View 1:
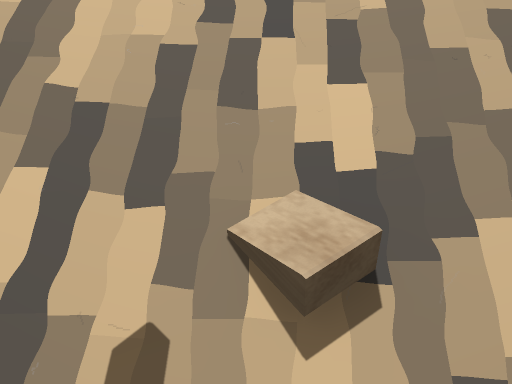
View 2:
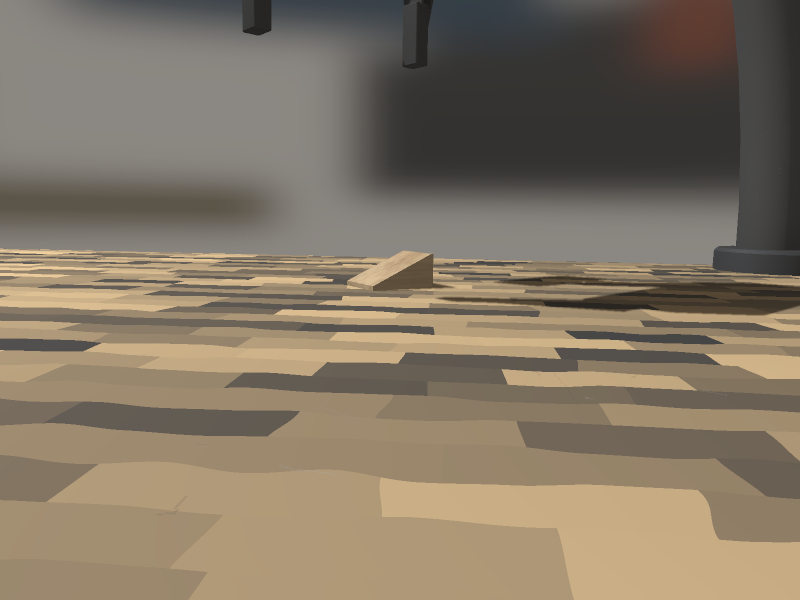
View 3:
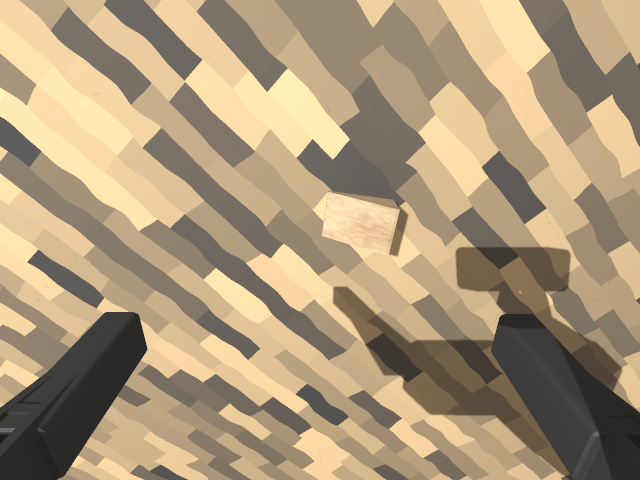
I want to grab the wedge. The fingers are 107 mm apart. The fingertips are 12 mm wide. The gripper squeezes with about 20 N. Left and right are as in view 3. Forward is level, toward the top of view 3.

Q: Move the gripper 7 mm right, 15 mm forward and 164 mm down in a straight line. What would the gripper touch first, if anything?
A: The table
